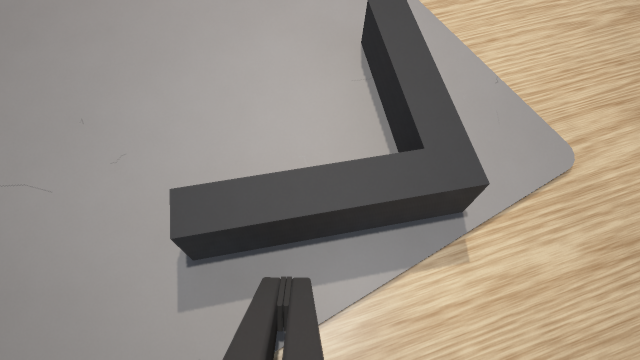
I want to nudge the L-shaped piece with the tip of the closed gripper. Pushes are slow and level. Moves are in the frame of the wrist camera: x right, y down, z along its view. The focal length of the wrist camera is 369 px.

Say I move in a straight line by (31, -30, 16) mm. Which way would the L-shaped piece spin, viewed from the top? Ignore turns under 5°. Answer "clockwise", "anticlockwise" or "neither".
neither
